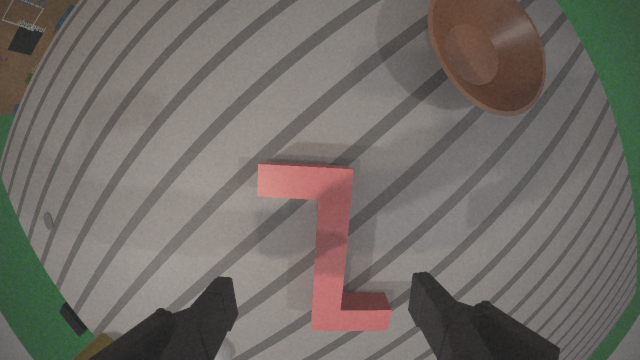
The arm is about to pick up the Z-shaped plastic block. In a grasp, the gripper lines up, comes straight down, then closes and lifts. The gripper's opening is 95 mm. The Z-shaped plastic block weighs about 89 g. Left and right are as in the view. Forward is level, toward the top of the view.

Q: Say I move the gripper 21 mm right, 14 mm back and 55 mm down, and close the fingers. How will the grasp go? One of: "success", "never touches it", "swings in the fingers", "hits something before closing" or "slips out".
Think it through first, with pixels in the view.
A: Open fingertips: [286, 275] and [412, 269]
Their height above the table: 8 mm
Way in: clear.
The fingers overlap it by 17 mm from their tips.
Width at the pads: 21 mm
Once gripped, the pads press on it head-on.
Weight: about 89 g
Center of mass: [329, 252], 20 mm horizontally from the middle of where it's gripped
The pads can hold that.
Answer: success

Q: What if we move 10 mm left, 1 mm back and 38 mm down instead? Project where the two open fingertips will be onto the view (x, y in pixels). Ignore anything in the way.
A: [237, 267] and [378, 266]

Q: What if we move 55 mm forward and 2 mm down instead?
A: [226, 198] and [419, 193]

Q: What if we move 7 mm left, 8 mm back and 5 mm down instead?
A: [228, 302] and [393, 300]

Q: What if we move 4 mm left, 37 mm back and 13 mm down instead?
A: [243, 332] and [390, 330]

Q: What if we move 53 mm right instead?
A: [332, 300] and [488, 281]

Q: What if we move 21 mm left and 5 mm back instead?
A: [202, 300] and [372, 303]
